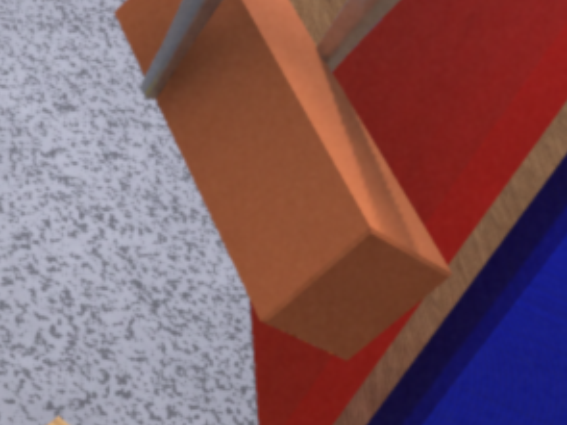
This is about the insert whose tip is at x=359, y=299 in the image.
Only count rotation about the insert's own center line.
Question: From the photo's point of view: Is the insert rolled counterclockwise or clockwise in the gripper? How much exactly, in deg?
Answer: 17° clockwise
